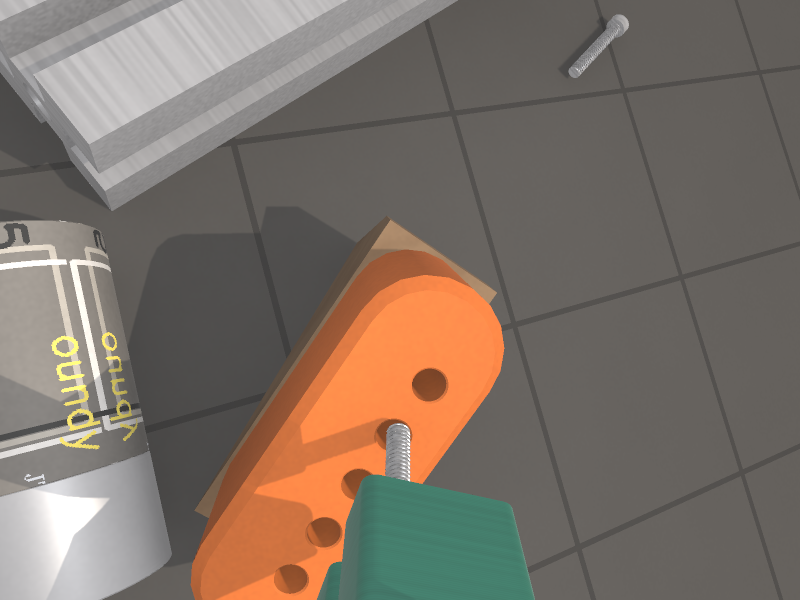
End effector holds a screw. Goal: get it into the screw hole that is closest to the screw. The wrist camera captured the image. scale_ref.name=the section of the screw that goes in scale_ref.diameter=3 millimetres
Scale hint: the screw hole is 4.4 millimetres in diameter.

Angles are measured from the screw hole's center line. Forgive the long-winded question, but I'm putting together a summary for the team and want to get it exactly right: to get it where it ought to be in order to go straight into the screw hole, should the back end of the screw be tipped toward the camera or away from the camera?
Toward

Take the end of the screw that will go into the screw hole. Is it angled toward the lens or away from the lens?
Toward the lens

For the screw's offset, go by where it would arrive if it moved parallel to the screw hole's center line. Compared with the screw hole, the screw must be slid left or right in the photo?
Left

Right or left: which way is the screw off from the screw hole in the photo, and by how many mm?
Right, 0.8 mm

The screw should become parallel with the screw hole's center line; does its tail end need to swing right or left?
Right

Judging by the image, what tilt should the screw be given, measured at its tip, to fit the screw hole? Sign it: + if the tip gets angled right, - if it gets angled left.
-9°

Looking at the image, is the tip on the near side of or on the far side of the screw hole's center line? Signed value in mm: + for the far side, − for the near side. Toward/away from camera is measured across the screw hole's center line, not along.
-1.1

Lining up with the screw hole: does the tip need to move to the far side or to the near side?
Far side

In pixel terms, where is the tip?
(398, 431)

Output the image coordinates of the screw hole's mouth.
(393, 436)

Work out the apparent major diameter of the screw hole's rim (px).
34

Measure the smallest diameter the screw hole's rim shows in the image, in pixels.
32

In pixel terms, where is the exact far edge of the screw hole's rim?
(396, 451)

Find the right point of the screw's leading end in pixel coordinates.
(410, 429)

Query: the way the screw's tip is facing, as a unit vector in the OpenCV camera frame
[0.01, -0.52, 0.85]

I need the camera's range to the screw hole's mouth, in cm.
8.2 cm

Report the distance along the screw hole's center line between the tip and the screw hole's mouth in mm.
1.2 mm

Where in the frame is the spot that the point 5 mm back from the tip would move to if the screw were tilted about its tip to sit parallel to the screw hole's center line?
(402, 448)
